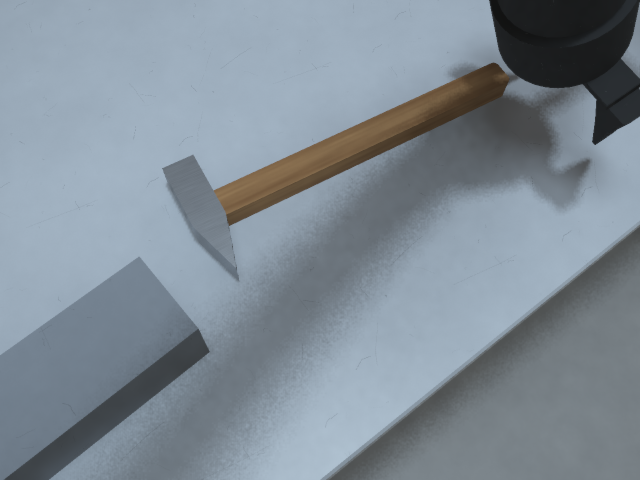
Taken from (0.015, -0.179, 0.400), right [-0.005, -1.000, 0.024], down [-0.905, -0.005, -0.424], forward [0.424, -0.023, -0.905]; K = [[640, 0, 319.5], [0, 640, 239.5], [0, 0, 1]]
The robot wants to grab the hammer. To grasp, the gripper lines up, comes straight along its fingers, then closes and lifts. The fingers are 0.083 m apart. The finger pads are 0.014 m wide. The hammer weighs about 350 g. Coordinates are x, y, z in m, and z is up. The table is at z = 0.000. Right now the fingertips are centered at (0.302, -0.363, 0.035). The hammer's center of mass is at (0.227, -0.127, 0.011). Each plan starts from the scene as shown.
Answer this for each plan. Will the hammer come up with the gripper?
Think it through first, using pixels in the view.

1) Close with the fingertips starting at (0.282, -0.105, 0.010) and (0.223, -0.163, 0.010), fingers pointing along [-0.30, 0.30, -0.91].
Open fingertips: (202, 134) and (281, 206)
Their height above the table: 0.010 m
Way in: clear.
The fingers overlap it by 0.011 m from their tips.
Width at the pads: 0.021 m
Once gripped, the pads press on it head-on.
Weight: about 350 g
Center of mass: (228, 199)
The pads can hold that.
Answer: Yes

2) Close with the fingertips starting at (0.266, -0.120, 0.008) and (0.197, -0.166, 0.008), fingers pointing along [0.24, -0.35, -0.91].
Open fingertips: (222, 155) and (285, 242)
Their height above the table: 0.008 m
Way in: clear.
The fingers overlap it by 0.014 m from their tips.
Width at the pads: 0.021 m
Once gripped, the pads press on it head-on.
Weight: about 350 g
Center of mass: (228, 199)
The pads can hold that.
Answer: Yes

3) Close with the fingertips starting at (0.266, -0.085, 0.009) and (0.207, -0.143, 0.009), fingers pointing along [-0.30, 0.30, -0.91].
Open fingertips: (173, 153) and (251, 227)
Their height above the table: 0.009 m
Way in: clear.
The fingers overlap it by 0.015 m from their tips.
Width at the pads: 0.055 m
Once gripped, the pads press on it about 15° from head-on.
Weight: about 350 g
Center of mass: (228, 199)
The pads can hold that.
Answer: Yes

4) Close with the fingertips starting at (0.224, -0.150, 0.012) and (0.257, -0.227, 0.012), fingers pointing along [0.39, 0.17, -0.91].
Open fingertips: (262, 204) and (371, 163)
Their height above the table: 0.012 m
Way in: a finger hits the hammer at (258, 199).
Answer: No

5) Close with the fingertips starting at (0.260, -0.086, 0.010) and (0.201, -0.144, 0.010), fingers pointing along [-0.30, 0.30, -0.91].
Open fingertips: (173, 159) and (252, 234)
Their height above the table: 0.010 m
Way in: clear.
The fingers overlap it by 0.015 m from their tips.
Width at the pads: 0.055 m
Once gripped, the pads press on it about 15° from head-on.
Weight: about 350 g
Center of mass: (228, 199)
The pads can hold that.
Answer: Yes
